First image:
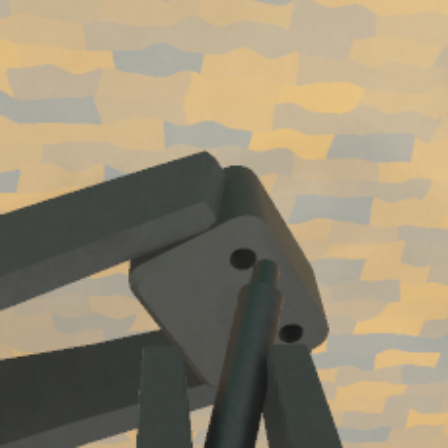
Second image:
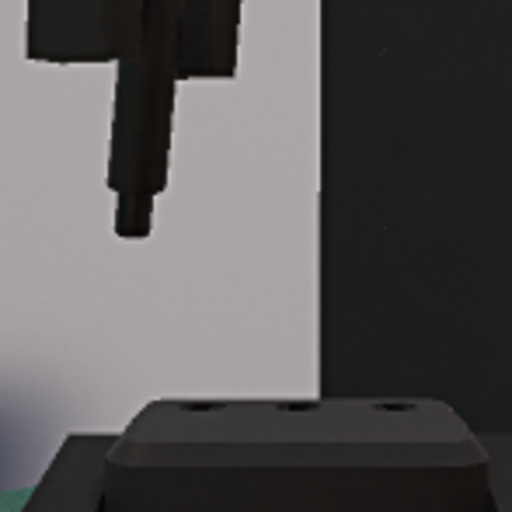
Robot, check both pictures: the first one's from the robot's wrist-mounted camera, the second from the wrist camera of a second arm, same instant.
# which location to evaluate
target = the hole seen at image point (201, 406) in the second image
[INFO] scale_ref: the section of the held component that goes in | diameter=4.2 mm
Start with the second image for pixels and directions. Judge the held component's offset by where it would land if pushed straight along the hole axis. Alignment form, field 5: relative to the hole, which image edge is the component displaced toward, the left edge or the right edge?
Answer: Left edge
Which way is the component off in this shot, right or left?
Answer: It's off to the left.
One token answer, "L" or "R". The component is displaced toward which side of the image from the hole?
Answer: L
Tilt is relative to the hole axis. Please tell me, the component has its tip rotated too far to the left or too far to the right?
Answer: Too far to the left.
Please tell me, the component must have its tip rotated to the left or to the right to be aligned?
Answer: To the right.
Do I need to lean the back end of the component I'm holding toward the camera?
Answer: No.
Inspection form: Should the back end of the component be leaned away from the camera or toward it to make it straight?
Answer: The back end should be leaned 21° away from the camera.
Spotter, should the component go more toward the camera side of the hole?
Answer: Yes
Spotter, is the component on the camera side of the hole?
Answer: No
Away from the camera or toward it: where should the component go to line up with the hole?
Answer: Toward it
